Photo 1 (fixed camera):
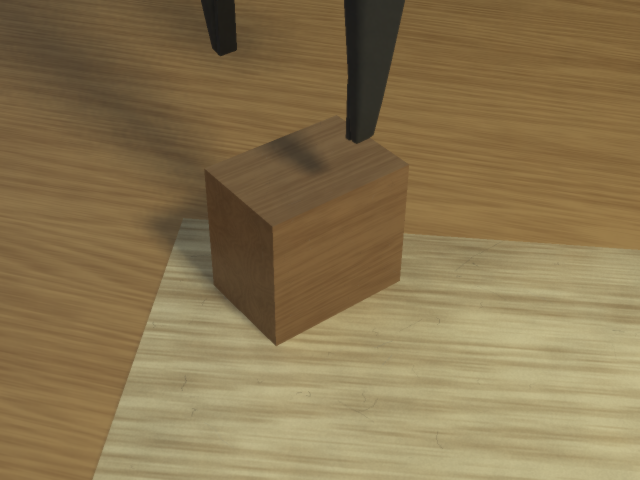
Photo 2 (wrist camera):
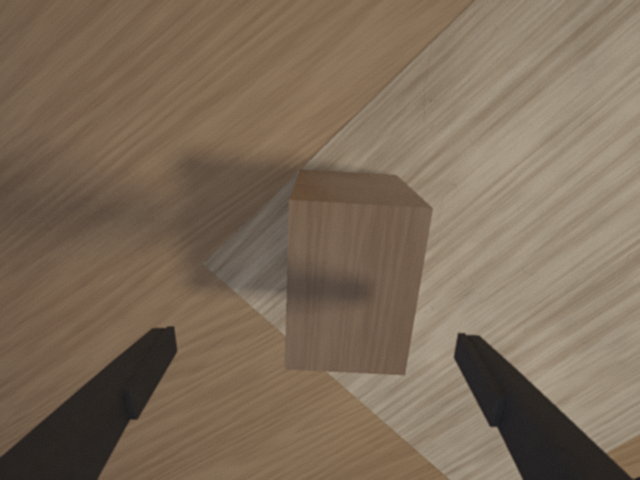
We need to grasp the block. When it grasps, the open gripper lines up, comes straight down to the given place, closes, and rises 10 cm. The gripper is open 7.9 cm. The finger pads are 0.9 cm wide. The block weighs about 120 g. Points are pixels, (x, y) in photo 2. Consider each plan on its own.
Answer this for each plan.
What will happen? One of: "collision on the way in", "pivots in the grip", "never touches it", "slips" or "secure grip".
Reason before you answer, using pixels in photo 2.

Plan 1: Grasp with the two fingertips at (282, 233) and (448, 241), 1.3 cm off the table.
Way in: clear.
The fingers overlap it by 4.9 cm from their tips.
Width at the pads: 4.7 cm
Once gripped, the pads press on it head-on.
Weight: about 120 g
Center of mass: (346, 261), 0.5 cm horizontally from the middle of where it's gripped
The pads can hold that.
Answer: secure grip

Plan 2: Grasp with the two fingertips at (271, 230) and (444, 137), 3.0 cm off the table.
Way in: clear.
The fingers overlap it by 3.2 cm from their tips.
They meet a corner or a slope.
That's too steep for friction to hold.
Answer: slips
